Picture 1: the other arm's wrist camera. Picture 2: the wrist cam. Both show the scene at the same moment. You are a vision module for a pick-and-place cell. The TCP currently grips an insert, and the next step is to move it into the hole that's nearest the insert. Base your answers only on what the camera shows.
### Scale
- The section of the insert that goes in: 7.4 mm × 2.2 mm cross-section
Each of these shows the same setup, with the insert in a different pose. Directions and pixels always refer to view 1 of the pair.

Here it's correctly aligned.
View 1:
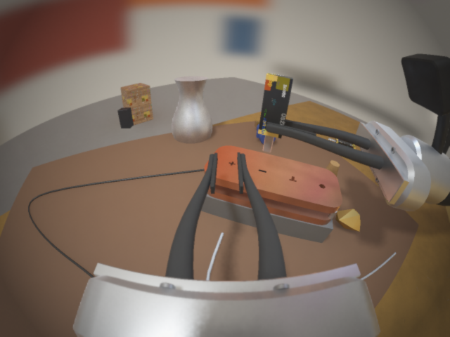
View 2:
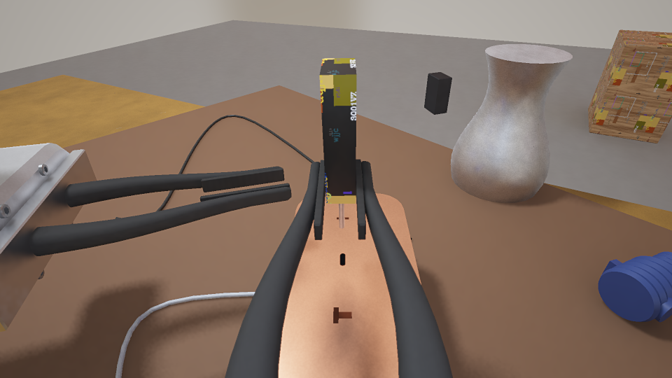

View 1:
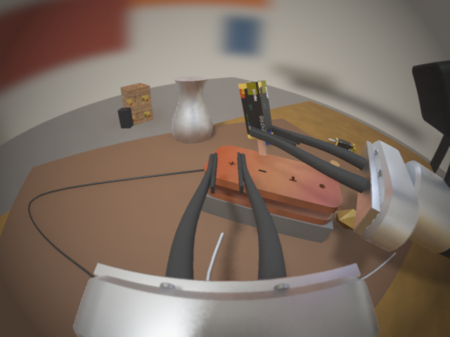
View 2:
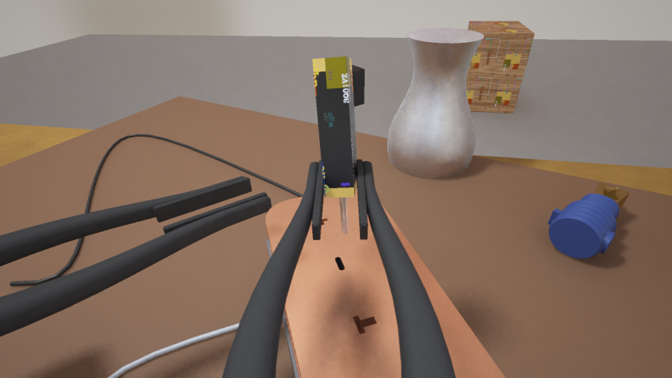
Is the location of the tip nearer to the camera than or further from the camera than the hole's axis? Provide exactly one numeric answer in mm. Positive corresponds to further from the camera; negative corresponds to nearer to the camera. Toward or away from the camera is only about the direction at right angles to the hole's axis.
3.6

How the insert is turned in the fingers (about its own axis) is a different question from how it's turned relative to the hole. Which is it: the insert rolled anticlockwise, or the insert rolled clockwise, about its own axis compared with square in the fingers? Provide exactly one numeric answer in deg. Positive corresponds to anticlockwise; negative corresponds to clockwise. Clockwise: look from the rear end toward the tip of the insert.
-6

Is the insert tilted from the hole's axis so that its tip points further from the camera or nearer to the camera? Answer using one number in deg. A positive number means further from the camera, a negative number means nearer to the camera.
-3

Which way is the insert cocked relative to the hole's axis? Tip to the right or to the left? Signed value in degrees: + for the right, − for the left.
17

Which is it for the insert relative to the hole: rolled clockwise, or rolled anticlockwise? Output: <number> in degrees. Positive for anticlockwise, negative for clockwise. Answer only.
-24

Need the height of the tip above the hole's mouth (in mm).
14.7 mm

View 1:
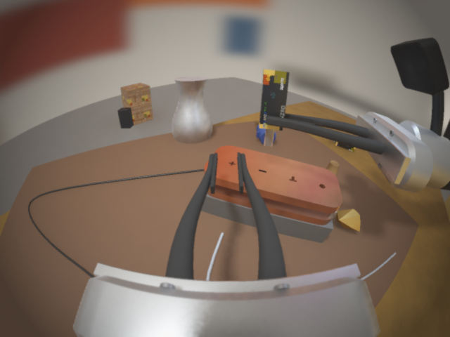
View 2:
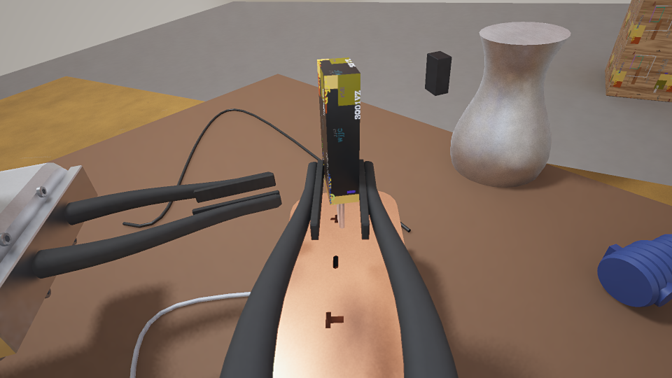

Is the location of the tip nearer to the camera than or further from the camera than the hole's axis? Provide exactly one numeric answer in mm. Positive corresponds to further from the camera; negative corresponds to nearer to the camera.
4.5

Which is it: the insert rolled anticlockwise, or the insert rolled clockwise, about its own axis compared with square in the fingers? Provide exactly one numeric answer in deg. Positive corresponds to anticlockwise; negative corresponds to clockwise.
10

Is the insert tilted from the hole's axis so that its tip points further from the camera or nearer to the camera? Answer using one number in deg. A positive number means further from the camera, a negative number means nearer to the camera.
-4

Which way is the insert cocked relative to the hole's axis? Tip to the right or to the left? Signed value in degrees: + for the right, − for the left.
3

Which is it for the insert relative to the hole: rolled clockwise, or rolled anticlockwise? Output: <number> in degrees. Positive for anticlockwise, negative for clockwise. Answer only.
10

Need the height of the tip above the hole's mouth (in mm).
24.1 mm

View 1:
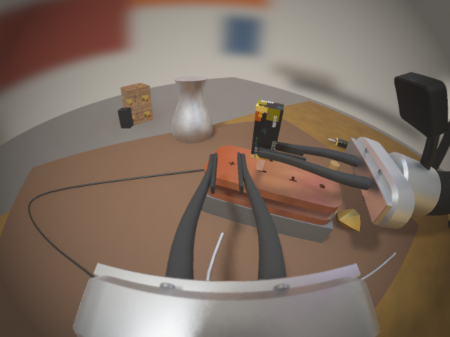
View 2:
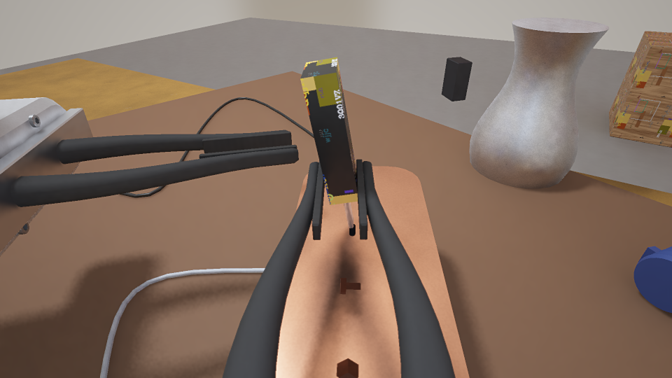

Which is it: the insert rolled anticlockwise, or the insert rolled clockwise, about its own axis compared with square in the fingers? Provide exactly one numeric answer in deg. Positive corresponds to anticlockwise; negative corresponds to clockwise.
0

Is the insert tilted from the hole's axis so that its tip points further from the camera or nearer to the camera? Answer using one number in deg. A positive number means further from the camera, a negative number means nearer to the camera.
9

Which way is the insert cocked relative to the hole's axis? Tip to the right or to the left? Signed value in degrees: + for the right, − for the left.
1

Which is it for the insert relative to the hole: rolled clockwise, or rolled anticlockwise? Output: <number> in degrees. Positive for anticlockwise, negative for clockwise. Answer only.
2

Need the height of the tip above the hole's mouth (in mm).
1.5 mm

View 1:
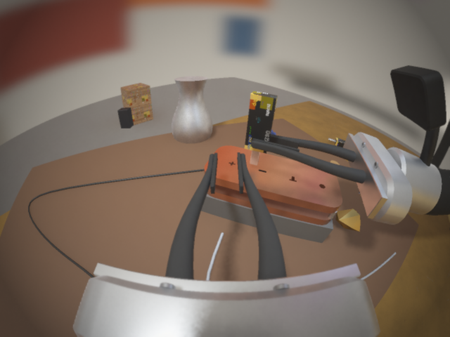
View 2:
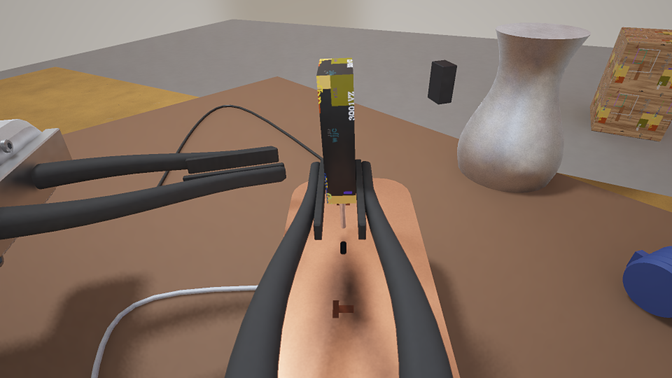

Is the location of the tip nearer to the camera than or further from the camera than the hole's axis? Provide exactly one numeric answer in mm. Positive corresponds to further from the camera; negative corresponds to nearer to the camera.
0.7

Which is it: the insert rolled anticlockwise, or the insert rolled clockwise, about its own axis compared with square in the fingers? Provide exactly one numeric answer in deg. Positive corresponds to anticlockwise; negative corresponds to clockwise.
0

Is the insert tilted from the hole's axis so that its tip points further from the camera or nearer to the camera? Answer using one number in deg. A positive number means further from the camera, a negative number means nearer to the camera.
1

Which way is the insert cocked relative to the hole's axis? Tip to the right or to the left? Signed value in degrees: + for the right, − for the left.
0

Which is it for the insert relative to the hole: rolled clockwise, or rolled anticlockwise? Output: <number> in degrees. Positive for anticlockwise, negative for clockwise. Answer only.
0

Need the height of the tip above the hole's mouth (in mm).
5.3 mm
